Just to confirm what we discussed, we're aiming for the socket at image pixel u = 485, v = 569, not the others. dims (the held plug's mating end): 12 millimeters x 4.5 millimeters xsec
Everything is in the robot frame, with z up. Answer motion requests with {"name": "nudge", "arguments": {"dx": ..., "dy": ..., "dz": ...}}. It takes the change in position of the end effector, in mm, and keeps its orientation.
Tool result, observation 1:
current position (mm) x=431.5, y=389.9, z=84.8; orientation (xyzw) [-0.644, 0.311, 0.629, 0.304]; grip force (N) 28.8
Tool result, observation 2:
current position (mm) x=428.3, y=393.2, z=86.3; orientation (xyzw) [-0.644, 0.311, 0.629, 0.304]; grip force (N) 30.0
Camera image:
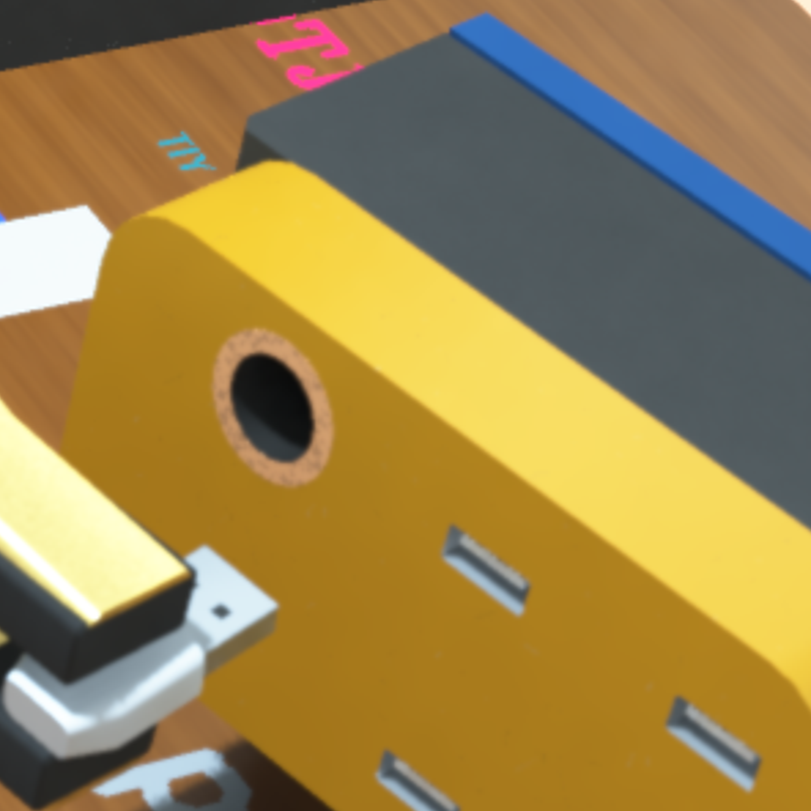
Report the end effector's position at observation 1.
x=431.5, y=389.9, z=84.8
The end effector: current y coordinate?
393.2 mm
